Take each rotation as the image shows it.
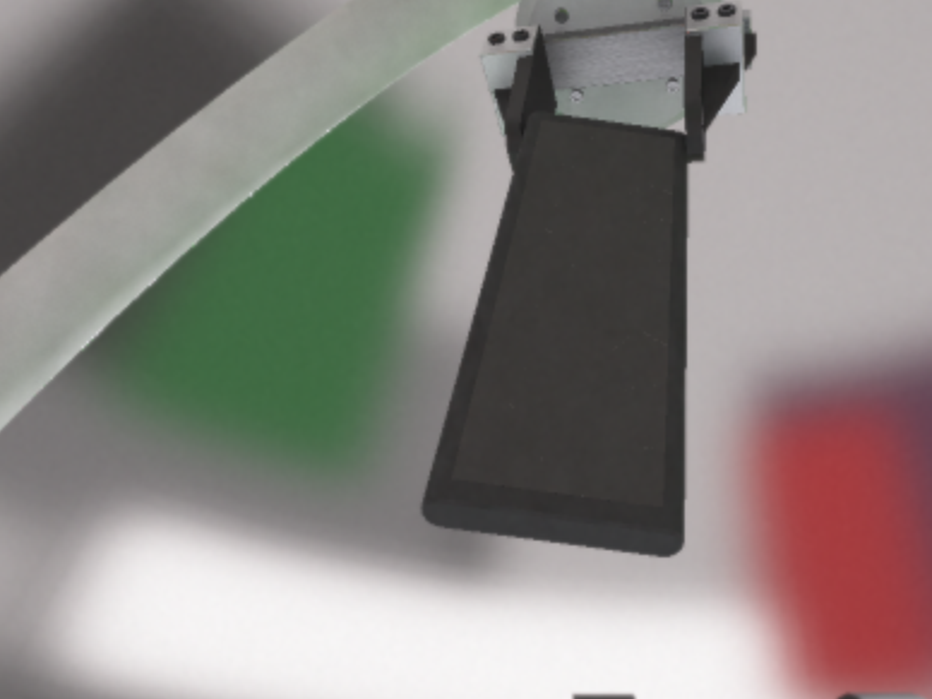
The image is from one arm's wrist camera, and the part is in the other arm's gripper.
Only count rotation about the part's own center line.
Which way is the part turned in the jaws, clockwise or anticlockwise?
clockwise
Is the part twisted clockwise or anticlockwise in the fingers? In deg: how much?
15° clockwise
